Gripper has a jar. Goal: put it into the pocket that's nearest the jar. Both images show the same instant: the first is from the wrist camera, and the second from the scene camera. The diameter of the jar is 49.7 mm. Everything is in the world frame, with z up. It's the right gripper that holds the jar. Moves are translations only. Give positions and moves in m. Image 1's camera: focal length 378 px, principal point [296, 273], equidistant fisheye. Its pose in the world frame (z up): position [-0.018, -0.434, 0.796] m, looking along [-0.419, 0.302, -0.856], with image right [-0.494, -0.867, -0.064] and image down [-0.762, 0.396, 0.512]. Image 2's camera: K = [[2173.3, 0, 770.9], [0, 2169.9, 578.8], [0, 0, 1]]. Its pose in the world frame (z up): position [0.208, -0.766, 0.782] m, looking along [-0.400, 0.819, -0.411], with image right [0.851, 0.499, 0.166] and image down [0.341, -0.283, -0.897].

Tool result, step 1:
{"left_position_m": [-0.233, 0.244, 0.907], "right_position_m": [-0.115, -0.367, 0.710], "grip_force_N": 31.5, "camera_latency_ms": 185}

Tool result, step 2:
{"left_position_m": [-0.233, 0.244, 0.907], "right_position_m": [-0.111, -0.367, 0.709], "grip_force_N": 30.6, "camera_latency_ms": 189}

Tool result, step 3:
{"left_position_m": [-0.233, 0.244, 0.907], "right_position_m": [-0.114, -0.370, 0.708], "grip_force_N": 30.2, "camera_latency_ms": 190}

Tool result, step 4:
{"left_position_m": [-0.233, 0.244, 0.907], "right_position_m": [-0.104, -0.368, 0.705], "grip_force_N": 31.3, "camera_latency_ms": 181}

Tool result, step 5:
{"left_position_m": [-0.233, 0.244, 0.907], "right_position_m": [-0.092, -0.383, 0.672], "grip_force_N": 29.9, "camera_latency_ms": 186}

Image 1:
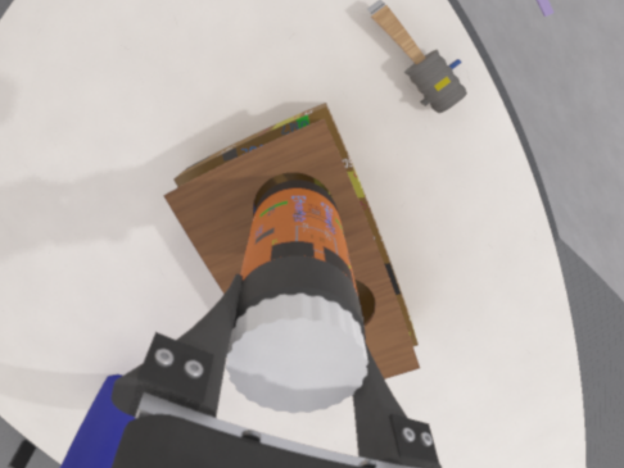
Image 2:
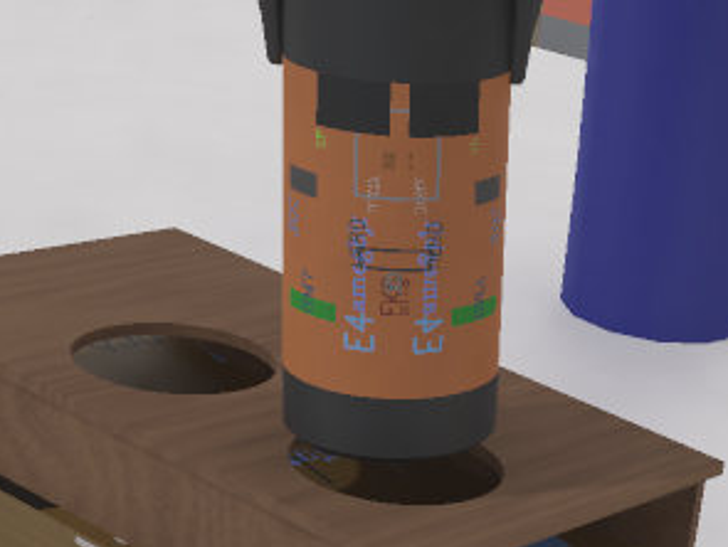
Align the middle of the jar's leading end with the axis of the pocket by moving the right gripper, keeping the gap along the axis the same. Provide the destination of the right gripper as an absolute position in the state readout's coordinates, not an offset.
[-0.090, -0.381, 0.672]
